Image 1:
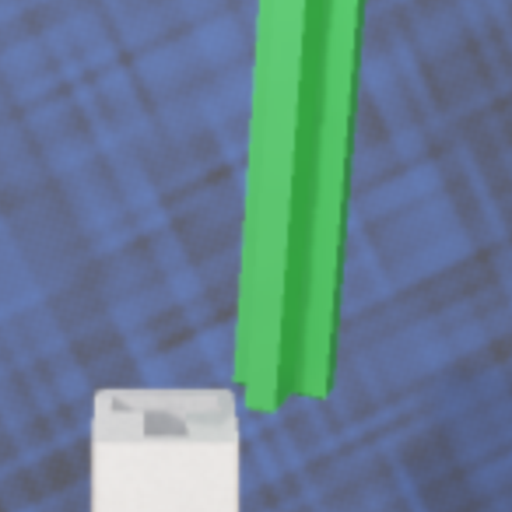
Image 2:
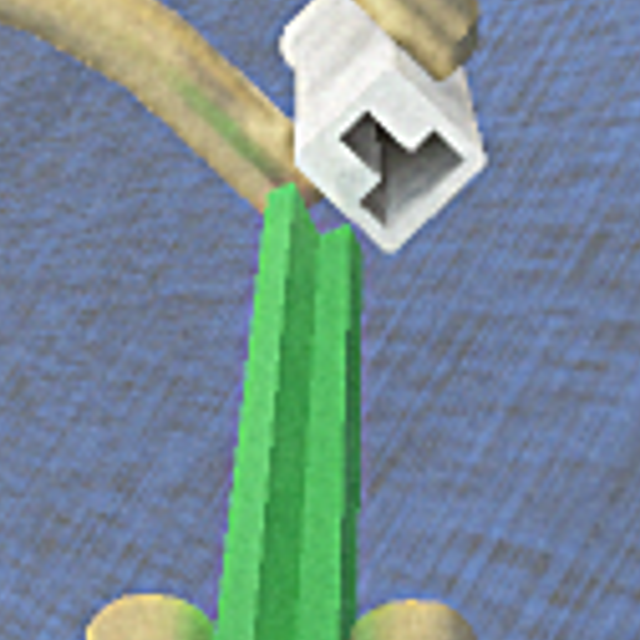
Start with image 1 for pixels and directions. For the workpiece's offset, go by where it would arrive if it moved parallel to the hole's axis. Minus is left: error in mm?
8.6 mm
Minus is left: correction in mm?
-8.6 mm
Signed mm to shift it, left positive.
8.6 mm
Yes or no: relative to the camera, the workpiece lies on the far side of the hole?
No
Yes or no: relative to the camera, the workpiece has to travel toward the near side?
No
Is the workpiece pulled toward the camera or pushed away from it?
pulled
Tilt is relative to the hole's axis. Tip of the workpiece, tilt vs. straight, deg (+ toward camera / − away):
2°
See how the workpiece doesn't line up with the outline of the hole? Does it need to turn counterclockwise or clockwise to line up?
counterclockwise
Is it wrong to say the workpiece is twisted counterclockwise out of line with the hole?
Yes
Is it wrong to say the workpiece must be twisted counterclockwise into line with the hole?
No
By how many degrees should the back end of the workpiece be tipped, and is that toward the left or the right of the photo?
3°, toward the left.
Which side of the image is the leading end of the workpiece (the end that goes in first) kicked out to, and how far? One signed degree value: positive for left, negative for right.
3°
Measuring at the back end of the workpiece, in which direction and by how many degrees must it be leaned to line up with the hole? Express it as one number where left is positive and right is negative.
+3°
